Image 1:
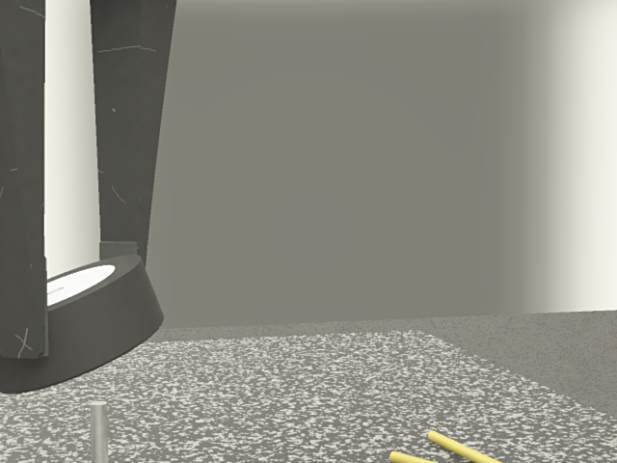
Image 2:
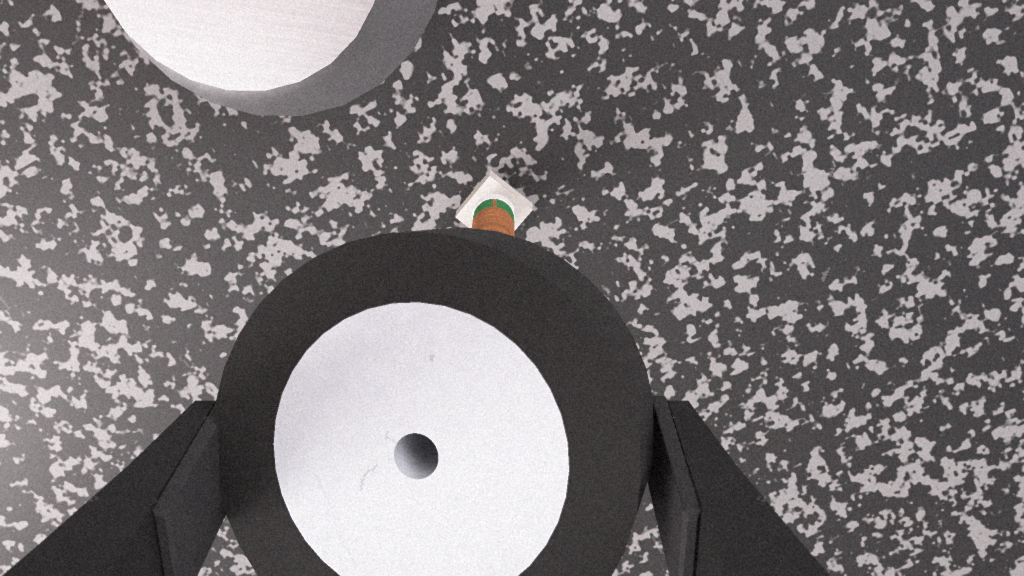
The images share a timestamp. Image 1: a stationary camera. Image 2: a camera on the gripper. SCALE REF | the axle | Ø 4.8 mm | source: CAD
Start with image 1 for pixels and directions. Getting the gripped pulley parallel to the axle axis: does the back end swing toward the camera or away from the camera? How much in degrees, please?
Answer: away, 4°
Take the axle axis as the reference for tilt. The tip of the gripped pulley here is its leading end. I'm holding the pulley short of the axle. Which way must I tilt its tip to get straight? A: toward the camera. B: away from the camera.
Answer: A
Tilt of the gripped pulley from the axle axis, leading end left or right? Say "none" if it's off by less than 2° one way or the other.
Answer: right
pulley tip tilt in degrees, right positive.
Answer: 20
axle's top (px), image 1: (98, 403)
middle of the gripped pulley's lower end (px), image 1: (81, 351)
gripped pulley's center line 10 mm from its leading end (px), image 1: (67, 319)
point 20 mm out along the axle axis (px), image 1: (97, 333)
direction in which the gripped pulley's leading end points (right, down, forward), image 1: [0.33, 0.92, 0.20]
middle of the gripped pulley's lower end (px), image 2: (462, 419)
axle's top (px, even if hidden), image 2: (483, 392)
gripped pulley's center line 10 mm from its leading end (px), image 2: (439, 437)
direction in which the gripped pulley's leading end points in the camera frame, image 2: [0.23, -0.09, 0.97]
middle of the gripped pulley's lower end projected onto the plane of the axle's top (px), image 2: (467, 368)
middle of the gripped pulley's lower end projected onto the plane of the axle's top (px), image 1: (82, 404)
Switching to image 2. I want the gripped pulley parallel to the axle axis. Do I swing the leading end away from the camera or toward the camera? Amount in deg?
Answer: toward, 15°
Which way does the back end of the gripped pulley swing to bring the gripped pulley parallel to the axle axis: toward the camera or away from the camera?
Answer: away
